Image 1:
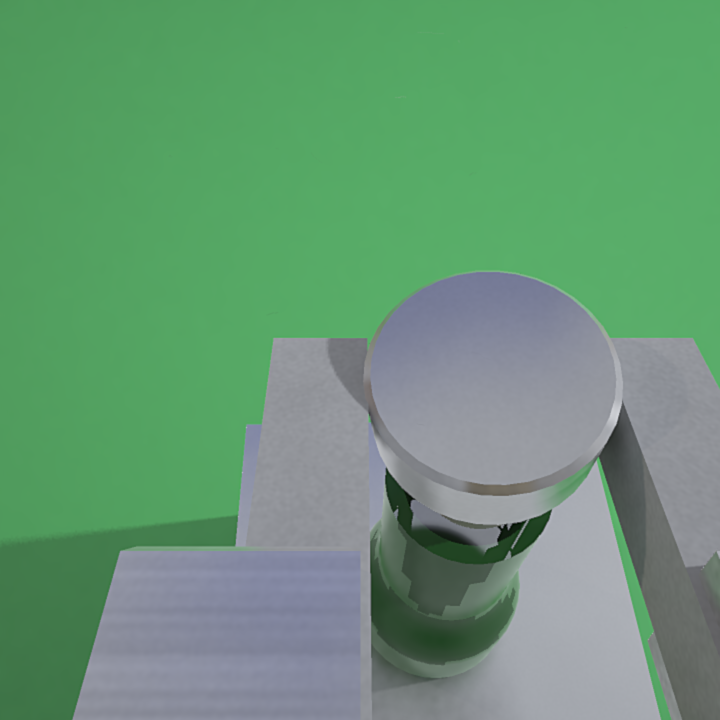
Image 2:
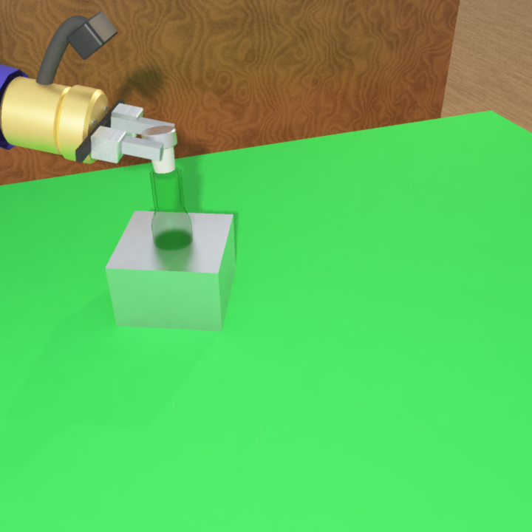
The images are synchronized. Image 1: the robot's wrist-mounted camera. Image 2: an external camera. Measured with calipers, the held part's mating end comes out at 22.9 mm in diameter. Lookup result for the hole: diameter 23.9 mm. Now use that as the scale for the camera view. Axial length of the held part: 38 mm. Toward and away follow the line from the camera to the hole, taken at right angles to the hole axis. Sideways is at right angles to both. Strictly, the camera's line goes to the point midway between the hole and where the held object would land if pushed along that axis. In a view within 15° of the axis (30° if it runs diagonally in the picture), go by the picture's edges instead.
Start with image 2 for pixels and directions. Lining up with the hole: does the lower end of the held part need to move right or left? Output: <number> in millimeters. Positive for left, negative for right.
-0.3

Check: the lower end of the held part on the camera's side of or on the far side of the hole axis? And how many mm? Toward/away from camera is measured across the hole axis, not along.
camera's side, 0.9 mm

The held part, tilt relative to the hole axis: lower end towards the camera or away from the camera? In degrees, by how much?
towards, 8°

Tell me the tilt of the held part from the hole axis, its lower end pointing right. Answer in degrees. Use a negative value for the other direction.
3

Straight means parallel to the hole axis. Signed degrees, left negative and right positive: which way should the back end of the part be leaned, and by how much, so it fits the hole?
+3°
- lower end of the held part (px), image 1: (476, 473)
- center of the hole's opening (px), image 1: (469, 480)
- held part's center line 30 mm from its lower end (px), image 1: (486, 398)
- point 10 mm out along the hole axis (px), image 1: (477, 455)
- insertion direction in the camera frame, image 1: [0.00, 0.57, 0.82]
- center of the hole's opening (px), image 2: (165, 172)
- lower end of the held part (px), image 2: (164, 169)
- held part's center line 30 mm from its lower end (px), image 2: (159, 139)
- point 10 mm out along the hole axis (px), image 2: (164, 162)
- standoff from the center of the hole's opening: 3.2 mm
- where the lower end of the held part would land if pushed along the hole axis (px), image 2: (165, 172)
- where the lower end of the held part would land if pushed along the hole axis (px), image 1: (474, 480)
